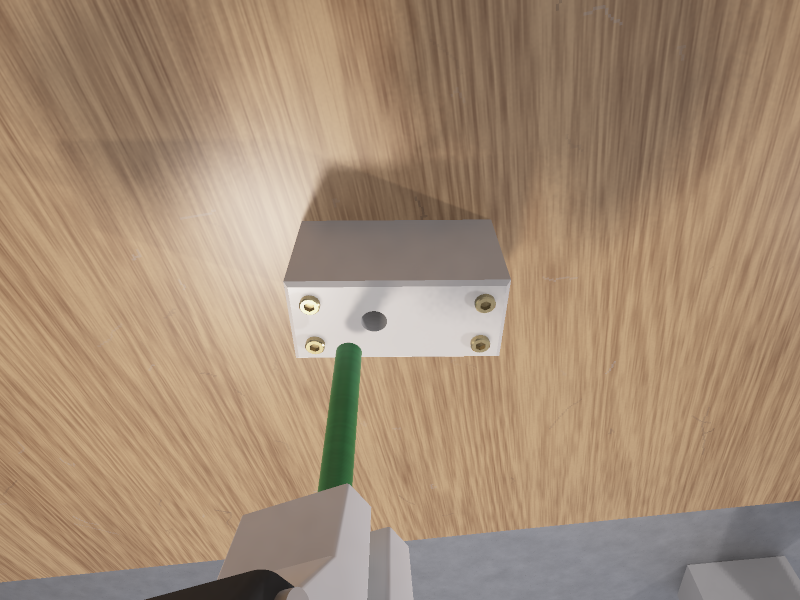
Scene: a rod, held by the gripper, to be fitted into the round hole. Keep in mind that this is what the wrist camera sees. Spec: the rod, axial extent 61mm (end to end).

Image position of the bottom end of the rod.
[348, 352]
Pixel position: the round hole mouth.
[374, 321]
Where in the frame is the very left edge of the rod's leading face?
[336, 351]
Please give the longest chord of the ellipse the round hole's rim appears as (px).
26
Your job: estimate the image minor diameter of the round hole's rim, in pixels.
20
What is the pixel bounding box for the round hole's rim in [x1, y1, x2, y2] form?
[361, 311, 387, 331]
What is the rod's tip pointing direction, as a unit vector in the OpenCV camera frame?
[-0.01, -0.59, 0.80]
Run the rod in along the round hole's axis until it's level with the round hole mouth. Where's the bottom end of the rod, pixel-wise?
[350, 334]
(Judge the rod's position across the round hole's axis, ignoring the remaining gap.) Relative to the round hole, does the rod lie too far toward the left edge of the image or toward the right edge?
It lies too far toward the left edge.
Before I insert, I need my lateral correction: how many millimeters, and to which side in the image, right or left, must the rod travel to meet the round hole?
5.2 mm, right
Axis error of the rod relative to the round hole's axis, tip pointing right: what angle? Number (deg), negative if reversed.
0
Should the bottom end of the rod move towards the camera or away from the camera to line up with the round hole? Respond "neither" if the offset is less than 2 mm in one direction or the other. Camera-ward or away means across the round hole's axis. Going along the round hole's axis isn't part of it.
Towards
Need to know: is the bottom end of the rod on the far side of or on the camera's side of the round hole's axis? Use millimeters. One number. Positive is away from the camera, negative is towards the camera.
4.5
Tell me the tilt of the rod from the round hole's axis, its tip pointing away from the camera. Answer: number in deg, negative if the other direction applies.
0
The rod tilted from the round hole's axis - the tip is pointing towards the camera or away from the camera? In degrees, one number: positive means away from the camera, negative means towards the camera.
0
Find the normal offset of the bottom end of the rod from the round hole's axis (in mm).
6.9
